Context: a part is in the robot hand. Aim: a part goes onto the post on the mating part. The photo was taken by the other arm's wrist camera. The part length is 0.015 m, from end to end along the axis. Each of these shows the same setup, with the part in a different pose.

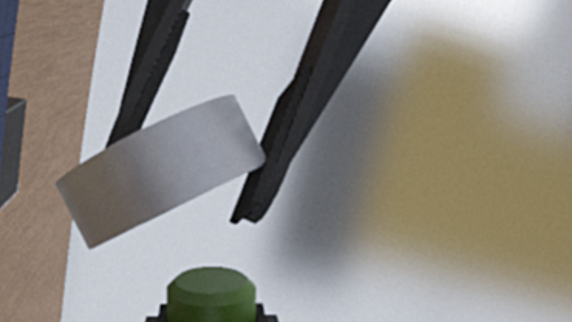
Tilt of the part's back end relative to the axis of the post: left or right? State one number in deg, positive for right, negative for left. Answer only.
-25
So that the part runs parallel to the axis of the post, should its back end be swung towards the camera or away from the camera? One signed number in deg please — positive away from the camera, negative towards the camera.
-15
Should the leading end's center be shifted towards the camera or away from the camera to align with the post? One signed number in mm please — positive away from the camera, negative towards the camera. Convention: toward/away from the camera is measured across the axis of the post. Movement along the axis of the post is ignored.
-0.1
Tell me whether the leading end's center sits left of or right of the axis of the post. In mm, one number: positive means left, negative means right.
6.6
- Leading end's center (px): [178, 205]

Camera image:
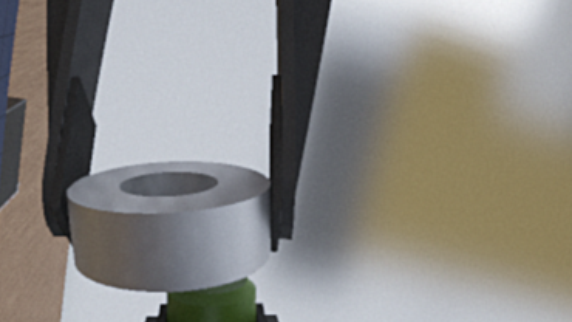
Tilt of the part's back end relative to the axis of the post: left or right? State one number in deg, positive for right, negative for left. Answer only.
-1
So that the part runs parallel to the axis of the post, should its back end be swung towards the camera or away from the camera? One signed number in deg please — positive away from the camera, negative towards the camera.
0
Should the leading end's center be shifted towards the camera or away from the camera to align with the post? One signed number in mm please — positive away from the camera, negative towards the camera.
1.2
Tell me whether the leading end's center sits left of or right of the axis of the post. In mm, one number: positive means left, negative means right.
8.2
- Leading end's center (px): [171, 253]

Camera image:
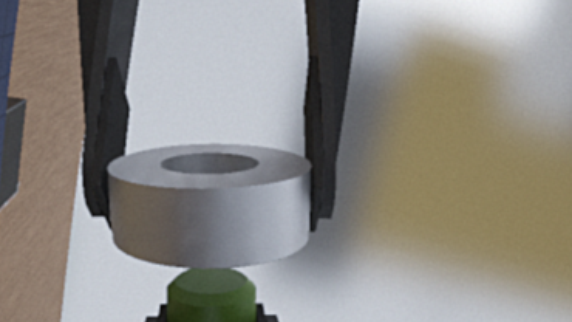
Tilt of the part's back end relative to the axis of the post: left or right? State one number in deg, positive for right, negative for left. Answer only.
0
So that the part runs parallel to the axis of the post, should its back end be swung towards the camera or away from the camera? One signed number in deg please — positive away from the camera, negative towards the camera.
0
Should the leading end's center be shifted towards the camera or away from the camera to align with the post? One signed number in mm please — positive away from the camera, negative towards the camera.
0.0
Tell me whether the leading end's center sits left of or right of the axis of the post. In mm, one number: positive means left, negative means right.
0.0
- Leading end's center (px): [210, 233]

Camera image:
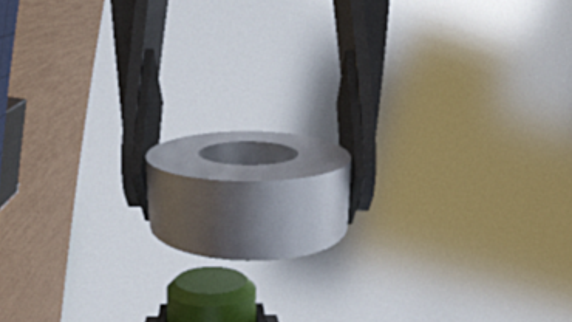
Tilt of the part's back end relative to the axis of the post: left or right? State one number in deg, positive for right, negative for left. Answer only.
0
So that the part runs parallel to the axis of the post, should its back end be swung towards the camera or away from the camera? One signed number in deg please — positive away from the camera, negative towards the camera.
2
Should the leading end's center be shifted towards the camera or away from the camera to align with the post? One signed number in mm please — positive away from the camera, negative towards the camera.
-0.4
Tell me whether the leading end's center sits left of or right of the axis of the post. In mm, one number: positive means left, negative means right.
-8.0
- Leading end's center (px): [248, 223]

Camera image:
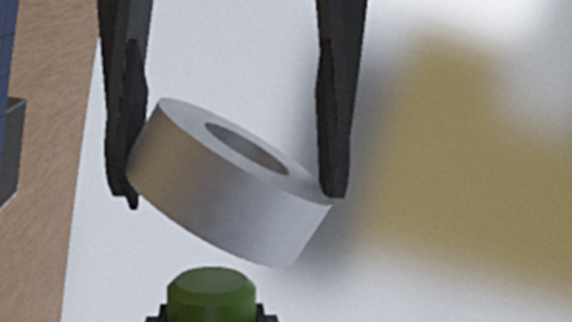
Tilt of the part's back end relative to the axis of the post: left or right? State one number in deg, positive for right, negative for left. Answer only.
30
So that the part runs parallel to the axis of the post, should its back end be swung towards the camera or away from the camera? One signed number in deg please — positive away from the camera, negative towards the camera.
2
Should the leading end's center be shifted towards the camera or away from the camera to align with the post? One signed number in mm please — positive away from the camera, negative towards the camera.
-1.8
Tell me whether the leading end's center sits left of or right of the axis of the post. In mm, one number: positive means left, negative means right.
-0.2
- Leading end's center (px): [210, 209]

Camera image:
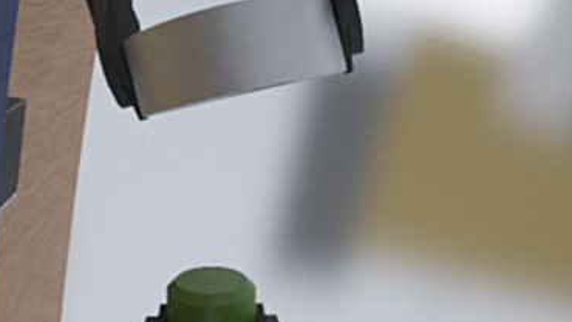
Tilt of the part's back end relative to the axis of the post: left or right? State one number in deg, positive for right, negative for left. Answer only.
-13
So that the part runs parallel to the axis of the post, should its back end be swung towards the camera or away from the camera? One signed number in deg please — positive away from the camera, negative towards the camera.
-8
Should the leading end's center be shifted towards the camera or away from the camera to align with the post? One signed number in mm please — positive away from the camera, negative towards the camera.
0.0
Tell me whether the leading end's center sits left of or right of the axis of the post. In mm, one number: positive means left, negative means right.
-7.1
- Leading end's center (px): [244, 92]

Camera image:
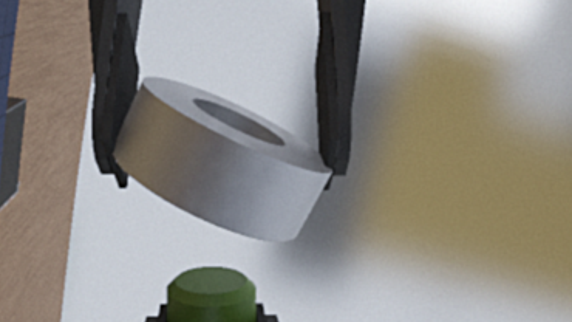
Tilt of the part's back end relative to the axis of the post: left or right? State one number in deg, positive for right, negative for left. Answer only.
26
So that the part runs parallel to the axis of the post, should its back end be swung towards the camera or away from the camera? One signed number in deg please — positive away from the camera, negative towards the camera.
3
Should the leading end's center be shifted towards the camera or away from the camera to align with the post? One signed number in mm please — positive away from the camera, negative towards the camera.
1.6
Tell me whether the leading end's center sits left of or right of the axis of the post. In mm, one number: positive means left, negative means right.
0.7
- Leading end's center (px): [206, 187]

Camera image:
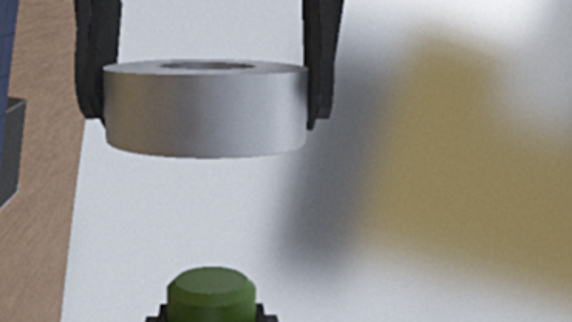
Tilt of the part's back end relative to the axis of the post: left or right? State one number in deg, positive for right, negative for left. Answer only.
1
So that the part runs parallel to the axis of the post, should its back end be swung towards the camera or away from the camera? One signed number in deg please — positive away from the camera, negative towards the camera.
0
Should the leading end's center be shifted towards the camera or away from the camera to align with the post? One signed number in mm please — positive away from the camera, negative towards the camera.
-4.2
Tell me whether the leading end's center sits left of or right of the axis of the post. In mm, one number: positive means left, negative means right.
0.7
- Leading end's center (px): [205, 138]
